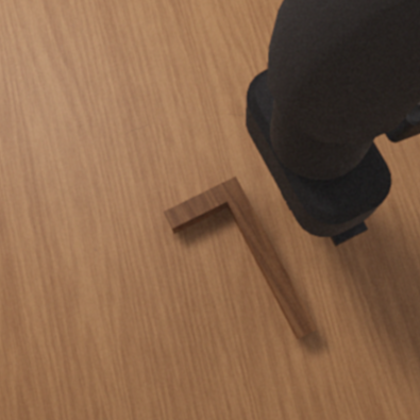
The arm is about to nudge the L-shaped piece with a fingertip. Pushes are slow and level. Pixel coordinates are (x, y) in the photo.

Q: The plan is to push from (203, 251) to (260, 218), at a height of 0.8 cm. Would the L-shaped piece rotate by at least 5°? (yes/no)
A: yes
